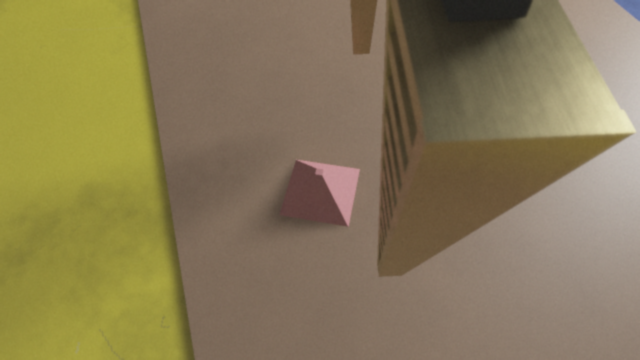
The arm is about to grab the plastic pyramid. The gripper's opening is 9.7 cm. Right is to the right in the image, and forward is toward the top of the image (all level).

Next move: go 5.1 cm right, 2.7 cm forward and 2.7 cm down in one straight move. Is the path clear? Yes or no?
Yes
